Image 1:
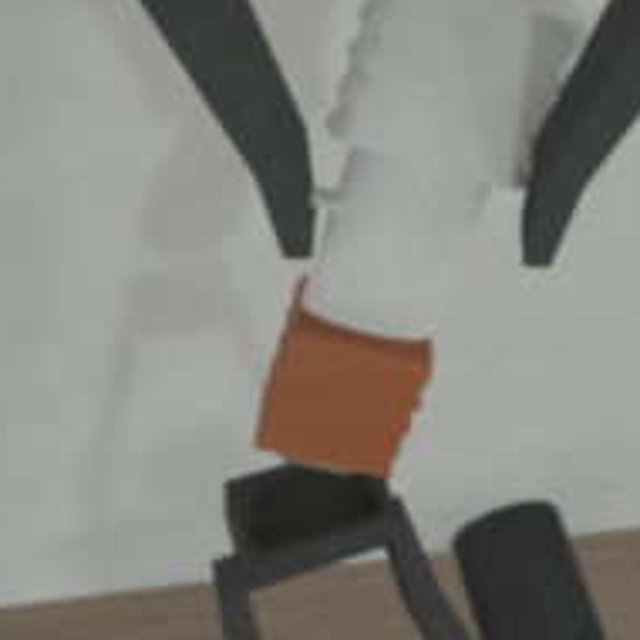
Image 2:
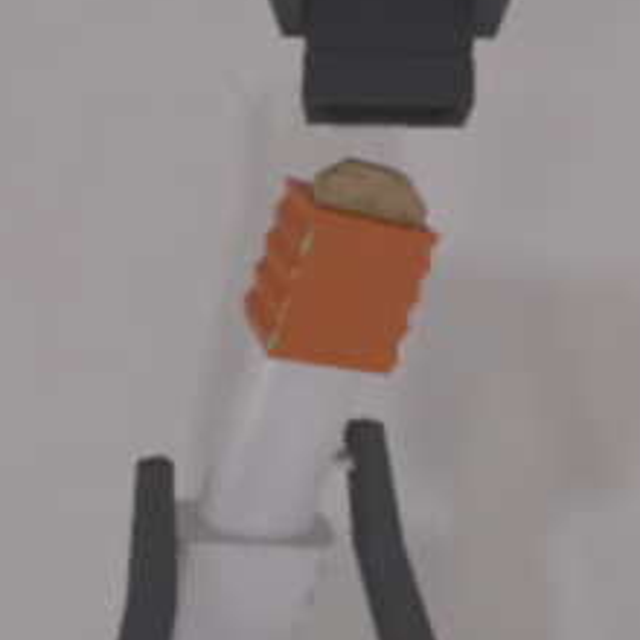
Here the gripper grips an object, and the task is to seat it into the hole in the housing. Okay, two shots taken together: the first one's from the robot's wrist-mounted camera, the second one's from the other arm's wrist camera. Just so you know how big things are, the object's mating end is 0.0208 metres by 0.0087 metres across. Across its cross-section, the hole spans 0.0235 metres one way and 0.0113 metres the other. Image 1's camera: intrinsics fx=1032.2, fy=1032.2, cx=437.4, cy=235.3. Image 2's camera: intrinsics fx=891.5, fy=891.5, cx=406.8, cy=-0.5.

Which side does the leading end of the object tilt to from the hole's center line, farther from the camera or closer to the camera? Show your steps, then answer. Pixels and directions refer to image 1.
If it were straight, the object would be seen about 18° from end-on
It's seen about 46° from end-on
Its back end leans 46 - 18 = 28° farther from the camera, so its leading end points closer to the camera
So: Closer
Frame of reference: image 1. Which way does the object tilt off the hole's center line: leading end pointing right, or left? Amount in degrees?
Left, 4 degrees
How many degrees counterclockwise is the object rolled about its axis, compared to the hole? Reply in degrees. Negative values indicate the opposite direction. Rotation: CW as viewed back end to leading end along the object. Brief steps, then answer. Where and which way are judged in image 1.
Across its leading end, its midline runs from [284, 450] to [347, 464]
Matched to the hole, that would run from [285, 461] to [345, 454]
So it's rolled about 26° clockwise
So: -26
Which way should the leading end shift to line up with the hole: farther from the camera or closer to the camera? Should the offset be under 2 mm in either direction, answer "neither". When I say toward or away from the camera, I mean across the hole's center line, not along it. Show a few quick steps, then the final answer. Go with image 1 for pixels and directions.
Image 1: leading end at [316, 457], hole at [312, 499]
Image 2: leading end at [376, 166], hole at [387, 115]
Let g be the gap along the axis, d the offset away from image 1's camera, and s the offset to the right in image 1
s ≈ -1.3 mm
In image 1 it looks 7.0 mm out along the axis: 0.27 g + 0.96 d + 0.01 s = 7.0
In image 2 it looks 8.6 mm out along the axis: 0.96 g + 0.22 d - 0.14 s = 8.6
Solving: g = 7.6 mm, d = 5.2 mm
So: Closer
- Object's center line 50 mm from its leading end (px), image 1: [400, 226]
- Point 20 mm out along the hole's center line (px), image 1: [322, 466]
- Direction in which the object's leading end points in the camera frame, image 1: [-0.31, 0.81, 0.50]
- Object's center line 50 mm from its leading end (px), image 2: [279, 445]
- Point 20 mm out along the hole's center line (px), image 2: [385, 237]
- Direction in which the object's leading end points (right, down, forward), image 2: [0.33, -0.94, 0.01]
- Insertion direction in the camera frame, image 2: [0.01, -0.92, 0.38]
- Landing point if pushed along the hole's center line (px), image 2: [377, 123]
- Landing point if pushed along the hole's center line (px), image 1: [313, 470]
